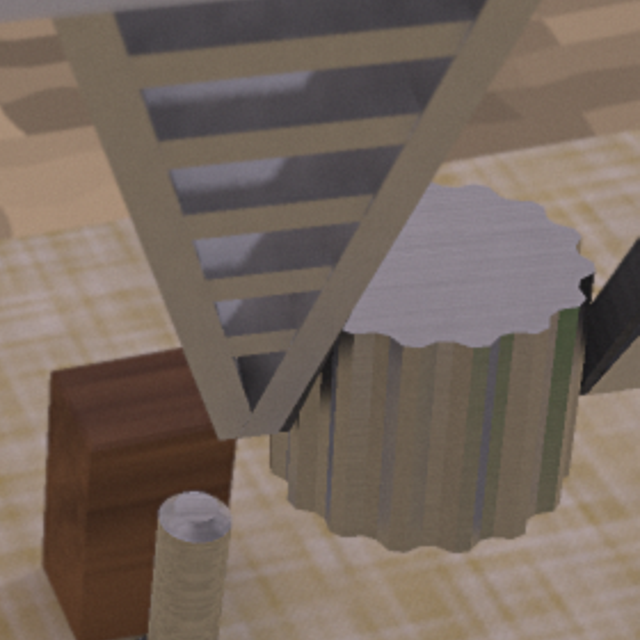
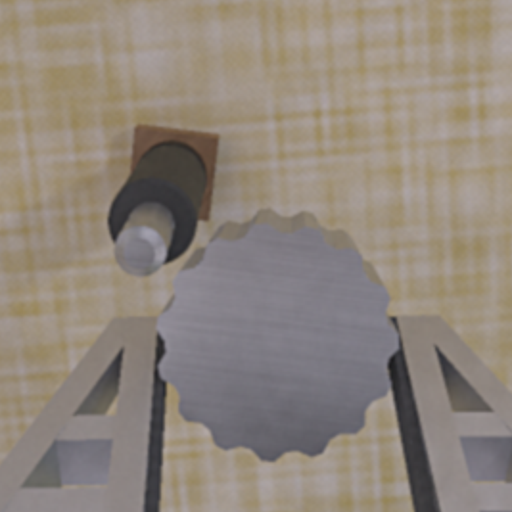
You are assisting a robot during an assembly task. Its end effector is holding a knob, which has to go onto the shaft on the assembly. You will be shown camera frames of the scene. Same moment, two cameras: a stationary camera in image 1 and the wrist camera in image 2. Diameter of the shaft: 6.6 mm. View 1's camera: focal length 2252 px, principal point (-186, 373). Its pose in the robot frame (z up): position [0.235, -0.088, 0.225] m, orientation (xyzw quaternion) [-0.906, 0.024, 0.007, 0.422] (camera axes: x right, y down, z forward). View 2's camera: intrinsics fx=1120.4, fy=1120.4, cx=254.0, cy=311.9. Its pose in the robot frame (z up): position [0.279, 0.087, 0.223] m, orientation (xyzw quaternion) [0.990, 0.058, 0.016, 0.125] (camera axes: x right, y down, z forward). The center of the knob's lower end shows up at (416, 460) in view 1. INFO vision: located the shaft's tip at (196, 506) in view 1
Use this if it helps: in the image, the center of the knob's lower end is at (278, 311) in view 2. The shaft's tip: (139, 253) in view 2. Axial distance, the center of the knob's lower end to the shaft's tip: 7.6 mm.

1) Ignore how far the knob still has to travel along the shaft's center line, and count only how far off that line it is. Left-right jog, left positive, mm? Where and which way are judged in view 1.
18.1 mm
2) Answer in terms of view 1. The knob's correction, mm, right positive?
-18.1 mm
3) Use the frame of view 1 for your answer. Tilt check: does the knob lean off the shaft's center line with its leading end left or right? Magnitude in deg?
4° right
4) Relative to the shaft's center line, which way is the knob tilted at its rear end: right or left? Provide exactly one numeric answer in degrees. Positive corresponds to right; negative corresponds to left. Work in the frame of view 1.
-4
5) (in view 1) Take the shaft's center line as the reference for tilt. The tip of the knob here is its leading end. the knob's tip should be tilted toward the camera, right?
no
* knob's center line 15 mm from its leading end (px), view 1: (427, 316)
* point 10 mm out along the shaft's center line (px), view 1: (205, 422)
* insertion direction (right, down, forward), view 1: [0.03, 0.77, 0.64]
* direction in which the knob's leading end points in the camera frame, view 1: [0.09, 0.81, 0.58]
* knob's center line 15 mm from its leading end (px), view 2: (277, 334)
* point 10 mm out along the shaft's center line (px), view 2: (132, 270)
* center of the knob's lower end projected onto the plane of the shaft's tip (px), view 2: (276, 296)
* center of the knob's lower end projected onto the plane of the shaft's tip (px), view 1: (404, 523)
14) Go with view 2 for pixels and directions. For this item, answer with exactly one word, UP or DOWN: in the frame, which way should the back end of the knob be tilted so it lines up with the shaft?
DOWN
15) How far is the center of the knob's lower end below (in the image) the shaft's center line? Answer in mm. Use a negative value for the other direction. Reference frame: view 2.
+5.6
